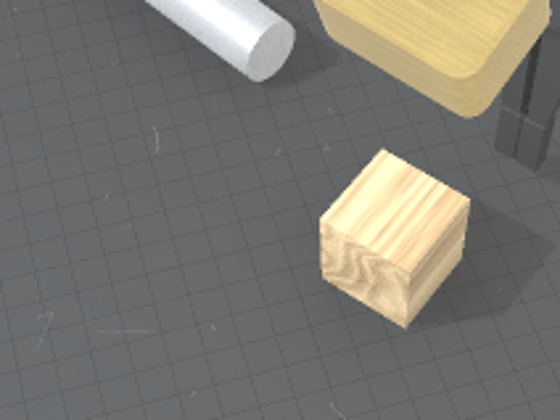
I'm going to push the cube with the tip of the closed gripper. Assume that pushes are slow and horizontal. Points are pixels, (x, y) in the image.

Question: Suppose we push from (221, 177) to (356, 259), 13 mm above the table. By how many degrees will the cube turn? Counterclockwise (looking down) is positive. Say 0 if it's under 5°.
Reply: 27
